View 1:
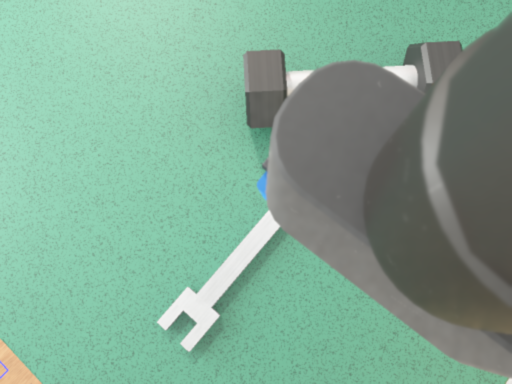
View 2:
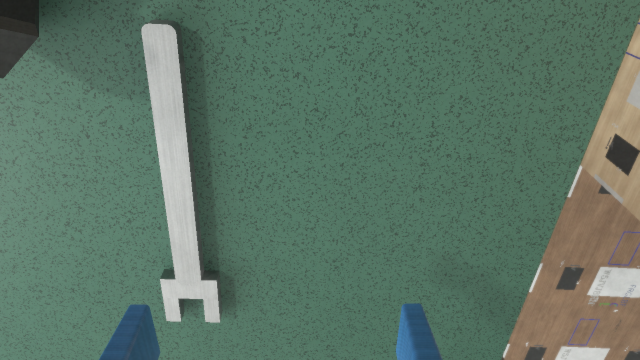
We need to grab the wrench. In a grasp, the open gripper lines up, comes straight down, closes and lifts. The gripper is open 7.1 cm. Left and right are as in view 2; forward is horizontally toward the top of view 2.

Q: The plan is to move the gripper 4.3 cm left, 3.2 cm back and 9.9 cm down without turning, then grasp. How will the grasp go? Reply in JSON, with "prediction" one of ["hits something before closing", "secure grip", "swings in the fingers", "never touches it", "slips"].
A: {"prediction": "never touches it"}

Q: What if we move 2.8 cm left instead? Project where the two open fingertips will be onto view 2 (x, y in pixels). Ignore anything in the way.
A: (58, 331) and (303, 330)

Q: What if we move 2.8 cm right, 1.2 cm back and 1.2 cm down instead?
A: (257, 327) and (474, 326)

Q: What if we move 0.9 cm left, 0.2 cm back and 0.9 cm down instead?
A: (136, 313) and (364, 312)

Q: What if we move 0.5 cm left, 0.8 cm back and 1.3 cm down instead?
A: (156, 318) and (376, 317)

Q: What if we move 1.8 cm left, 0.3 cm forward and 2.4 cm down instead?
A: (120, 267) and (333, 266)

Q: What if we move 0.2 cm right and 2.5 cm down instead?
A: (183, 272) and (393, 272)

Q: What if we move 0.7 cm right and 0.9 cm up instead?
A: (169, 355) and (427, 354)

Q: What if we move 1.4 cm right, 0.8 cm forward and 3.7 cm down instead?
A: (221, 231) and (422, 231)
